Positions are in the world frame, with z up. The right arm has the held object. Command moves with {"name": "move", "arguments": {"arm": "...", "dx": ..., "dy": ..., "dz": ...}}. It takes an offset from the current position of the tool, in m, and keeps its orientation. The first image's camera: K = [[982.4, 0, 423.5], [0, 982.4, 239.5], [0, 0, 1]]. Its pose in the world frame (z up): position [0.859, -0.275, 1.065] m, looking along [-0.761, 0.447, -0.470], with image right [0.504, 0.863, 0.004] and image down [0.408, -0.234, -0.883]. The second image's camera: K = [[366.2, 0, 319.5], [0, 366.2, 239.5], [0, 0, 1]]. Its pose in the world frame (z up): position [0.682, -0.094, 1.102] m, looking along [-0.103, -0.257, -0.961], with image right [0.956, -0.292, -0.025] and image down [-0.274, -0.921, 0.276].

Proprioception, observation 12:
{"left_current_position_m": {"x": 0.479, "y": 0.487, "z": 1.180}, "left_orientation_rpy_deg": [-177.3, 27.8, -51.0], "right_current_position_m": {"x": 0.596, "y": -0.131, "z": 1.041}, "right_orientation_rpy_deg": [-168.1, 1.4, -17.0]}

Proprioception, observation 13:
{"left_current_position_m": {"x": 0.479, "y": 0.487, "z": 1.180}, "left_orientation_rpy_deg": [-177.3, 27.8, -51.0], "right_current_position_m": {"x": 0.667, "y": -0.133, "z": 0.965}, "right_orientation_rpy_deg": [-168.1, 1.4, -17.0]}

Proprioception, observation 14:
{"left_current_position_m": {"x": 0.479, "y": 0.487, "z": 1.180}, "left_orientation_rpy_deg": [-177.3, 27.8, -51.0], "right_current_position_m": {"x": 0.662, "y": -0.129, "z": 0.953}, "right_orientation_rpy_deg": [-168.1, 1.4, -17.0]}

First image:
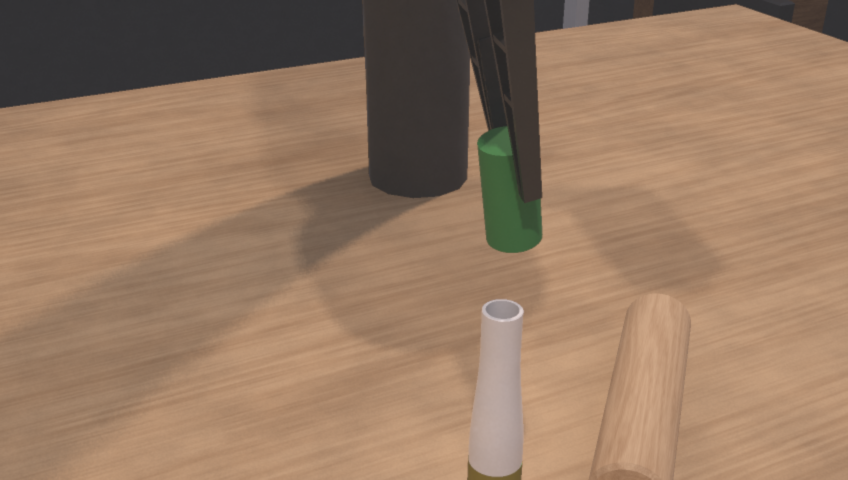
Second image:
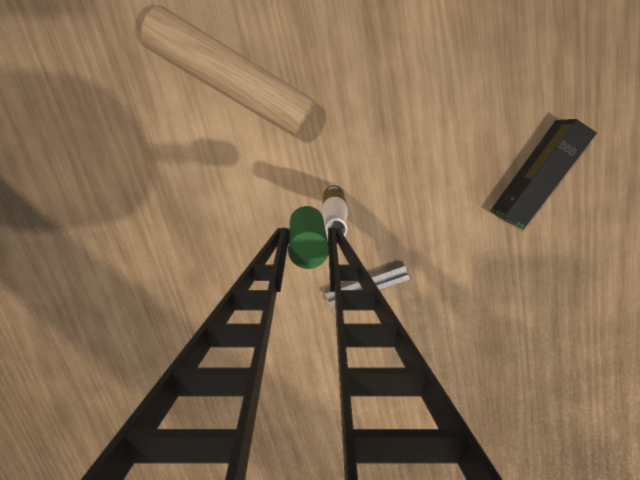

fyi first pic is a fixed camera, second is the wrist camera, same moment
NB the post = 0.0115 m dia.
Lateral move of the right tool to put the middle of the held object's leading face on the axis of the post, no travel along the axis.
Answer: {"name": "move", "arguments": {"arm": "right", "dx": 0.011, "dy": -0.011, "dz": 0.000}}
